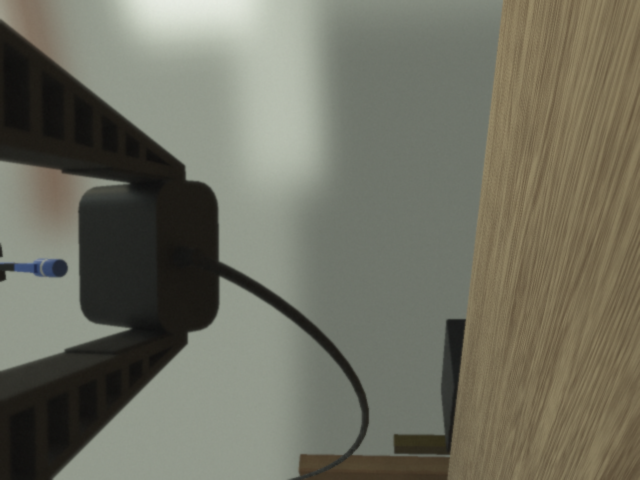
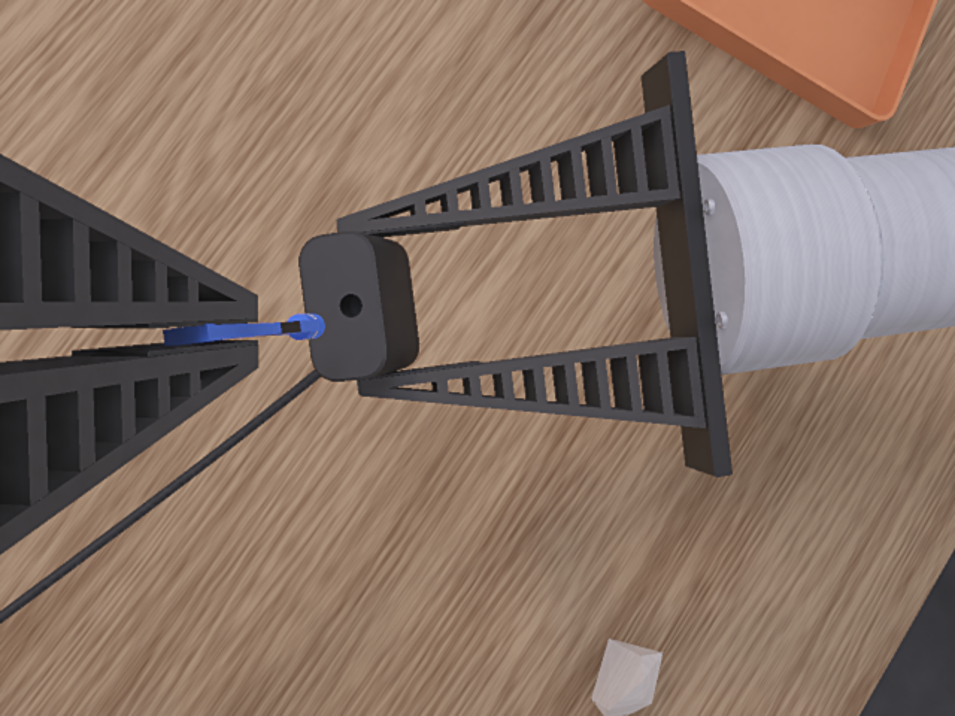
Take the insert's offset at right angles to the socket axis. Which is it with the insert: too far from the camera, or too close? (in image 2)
Too far from the camera, 1.1 mm.

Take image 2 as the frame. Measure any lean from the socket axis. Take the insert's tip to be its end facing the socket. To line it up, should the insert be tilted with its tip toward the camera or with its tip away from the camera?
Tilt it 4° with its tip toward the camera.

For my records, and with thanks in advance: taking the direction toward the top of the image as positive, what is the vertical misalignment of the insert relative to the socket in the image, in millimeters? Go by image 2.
-4.8 mm

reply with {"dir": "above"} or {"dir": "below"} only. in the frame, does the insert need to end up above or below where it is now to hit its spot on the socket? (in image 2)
{"dir": "above"}
